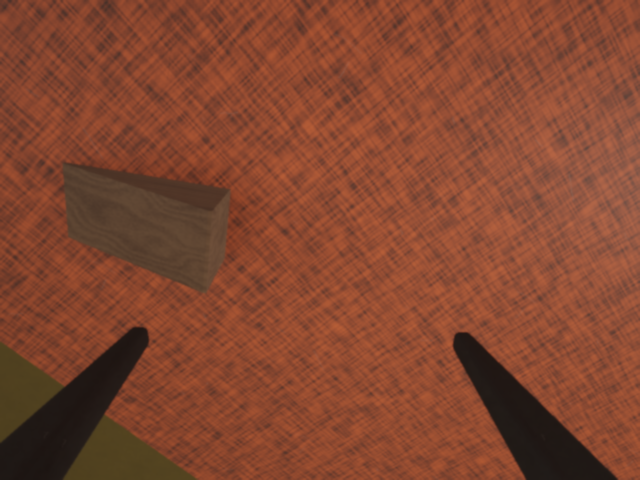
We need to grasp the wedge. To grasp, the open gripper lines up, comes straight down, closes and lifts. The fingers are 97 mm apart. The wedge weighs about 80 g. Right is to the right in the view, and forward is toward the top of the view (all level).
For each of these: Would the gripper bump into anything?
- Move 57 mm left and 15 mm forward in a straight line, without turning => No.
